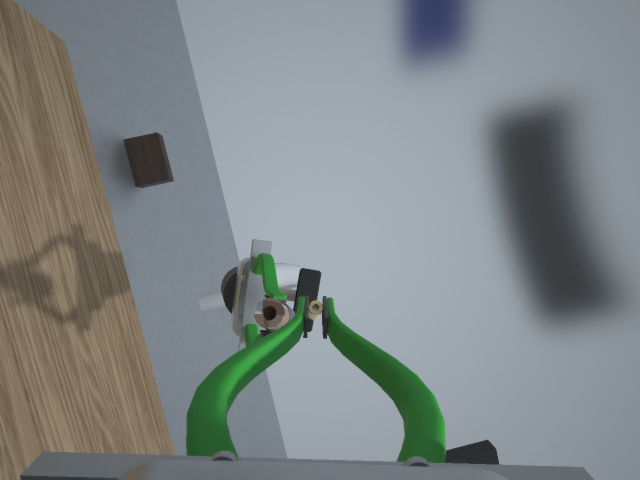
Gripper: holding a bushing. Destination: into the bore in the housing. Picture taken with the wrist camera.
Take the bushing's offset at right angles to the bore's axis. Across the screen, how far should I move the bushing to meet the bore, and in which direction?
25 mm to the left
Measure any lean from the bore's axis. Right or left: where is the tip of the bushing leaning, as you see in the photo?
left
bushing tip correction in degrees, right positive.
4
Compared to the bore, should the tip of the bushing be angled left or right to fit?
Right.
